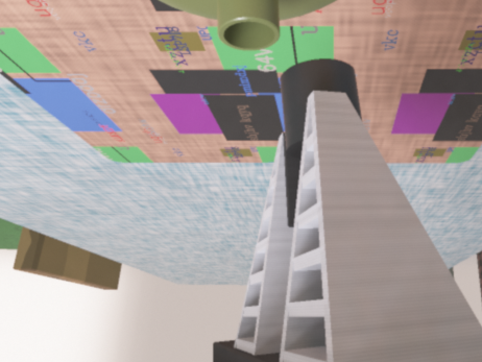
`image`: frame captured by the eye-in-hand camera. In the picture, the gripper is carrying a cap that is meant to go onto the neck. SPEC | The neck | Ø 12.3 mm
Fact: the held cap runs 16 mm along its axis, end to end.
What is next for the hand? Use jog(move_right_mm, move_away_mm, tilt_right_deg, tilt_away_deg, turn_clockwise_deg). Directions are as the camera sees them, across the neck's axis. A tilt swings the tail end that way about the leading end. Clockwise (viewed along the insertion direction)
jog(-13.3, -5.5, -2, -1, 0)
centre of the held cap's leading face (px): [317, 75]
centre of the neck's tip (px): [249, 35]
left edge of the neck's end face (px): [218, 37]
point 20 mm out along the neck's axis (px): [252, 130]
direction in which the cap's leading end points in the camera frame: [-0.11, -0.95, 0.30]
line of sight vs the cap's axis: 65°
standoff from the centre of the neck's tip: 6.7 mm
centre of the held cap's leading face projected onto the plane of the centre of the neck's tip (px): [315, 47]
